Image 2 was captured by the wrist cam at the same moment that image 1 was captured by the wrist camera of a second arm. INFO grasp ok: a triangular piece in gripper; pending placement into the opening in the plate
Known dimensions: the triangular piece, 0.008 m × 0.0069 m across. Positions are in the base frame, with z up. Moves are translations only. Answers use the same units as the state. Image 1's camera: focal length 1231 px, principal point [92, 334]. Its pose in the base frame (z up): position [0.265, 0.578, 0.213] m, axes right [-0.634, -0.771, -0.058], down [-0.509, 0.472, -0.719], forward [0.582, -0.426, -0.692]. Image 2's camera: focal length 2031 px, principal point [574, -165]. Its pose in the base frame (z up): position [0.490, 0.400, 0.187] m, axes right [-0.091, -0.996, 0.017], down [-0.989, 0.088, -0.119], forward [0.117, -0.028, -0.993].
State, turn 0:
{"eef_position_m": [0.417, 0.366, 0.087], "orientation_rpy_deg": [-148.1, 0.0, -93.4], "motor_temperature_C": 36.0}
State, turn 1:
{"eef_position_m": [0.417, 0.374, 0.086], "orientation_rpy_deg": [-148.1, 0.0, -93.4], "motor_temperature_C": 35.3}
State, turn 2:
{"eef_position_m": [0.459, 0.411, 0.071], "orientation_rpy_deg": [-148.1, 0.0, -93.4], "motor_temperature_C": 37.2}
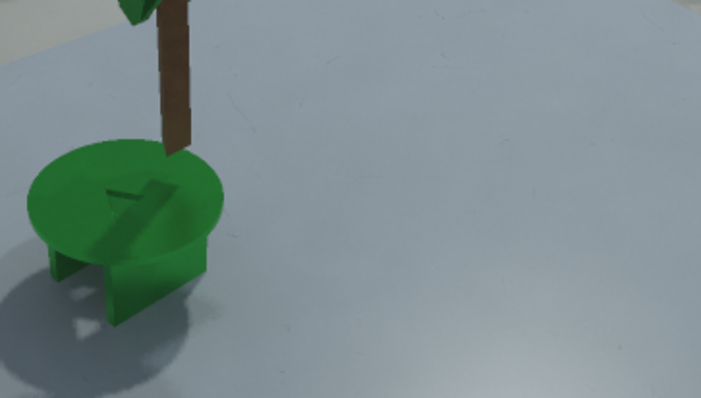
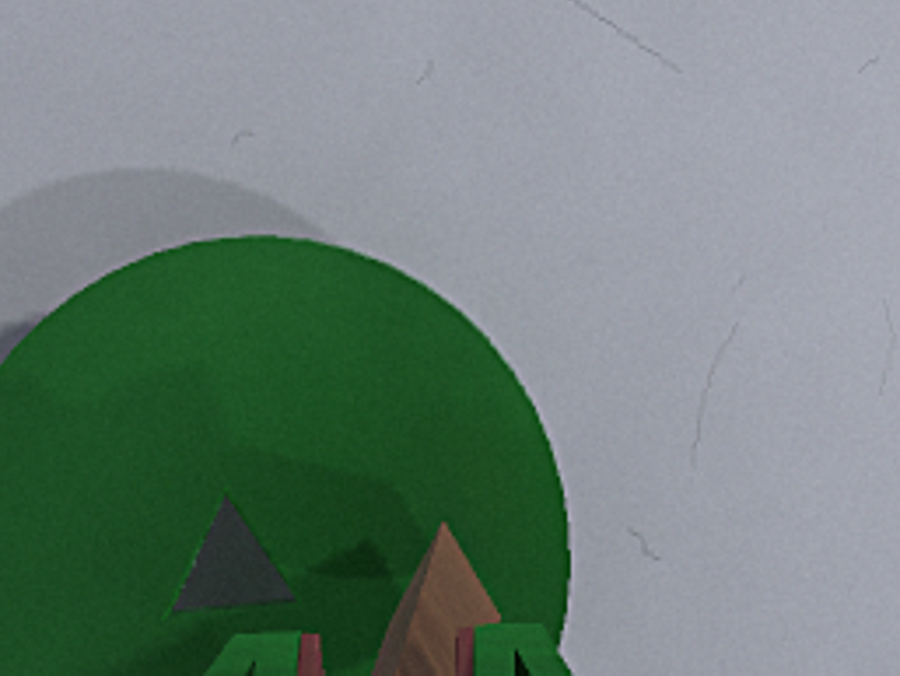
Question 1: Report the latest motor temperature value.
37.2 C
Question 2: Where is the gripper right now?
[0.459, 0.411, 0.071]
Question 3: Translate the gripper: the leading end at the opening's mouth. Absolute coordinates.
[0.460, 0.428, 0.063]
